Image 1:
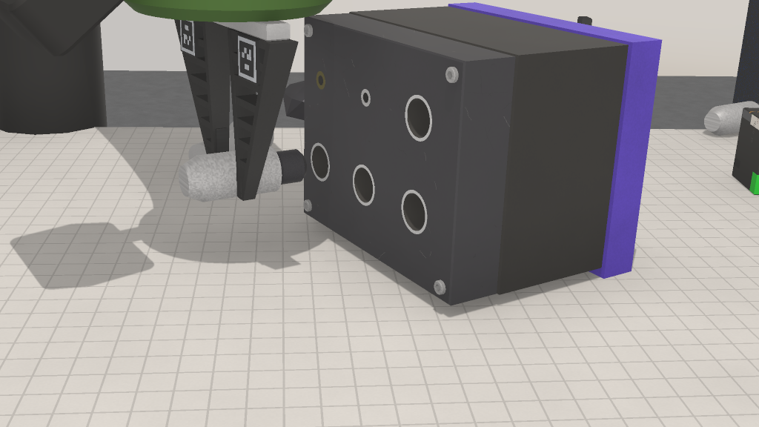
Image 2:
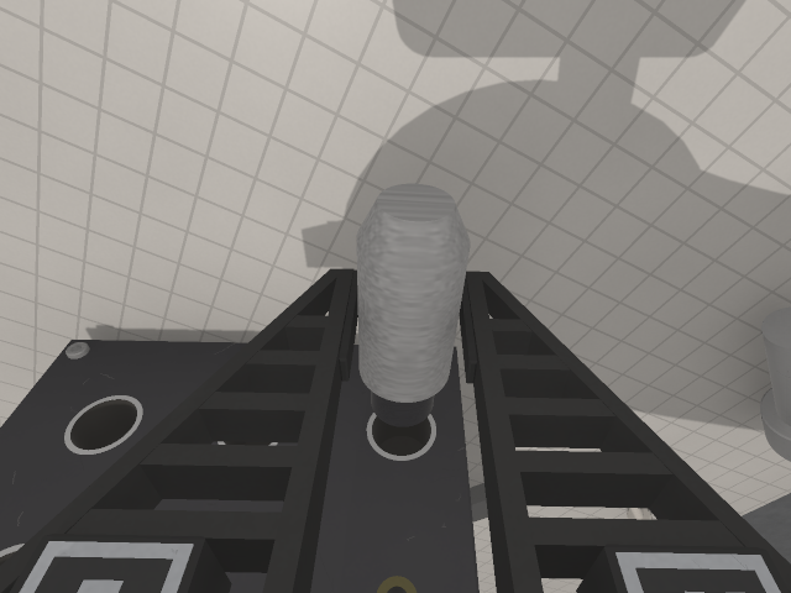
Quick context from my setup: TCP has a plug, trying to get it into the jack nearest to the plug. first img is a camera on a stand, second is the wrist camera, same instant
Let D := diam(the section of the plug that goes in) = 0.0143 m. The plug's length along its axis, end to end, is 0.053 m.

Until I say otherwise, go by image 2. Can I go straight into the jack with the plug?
No. Tilt the plug's back end 2 deg to the left, pivoting on its tip. Then guide it straight in.
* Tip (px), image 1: [301, 164]
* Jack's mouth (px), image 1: [320, 162]
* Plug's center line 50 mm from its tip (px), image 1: [191, 179]
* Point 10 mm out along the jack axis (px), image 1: [299, 165]
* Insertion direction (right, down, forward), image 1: [0.84, -0.16, 0.52]
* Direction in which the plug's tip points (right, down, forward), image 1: [0.86, -0.15, 0.48]
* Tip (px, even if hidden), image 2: [401, 406]
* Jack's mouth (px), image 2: [401, 429]
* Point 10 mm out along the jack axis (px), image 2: [401, 403]
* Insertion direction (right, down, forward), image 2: [-0.01, 0.78, 0.63]
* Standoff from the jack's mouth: 9.0 mm
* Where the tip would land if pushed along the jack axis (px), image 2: [401, 428]
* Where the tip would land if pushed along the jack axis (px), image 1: [320, 162]
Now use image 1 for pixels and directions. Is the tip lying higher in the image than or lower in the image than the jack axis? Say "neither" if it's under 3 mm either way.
neither
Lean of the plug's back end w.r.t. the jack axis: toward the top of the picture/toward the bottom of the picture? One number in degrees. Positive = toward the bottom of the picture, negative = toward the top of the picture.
-1
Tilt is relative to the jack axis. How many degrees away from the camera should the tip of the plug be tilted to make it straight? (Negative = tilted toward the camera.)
2°
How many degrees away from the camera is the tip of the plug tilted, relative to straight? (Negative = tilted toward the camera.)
-2°
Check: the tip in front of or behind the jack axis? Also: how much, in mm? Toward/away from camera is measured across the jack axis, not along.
0.0 mm
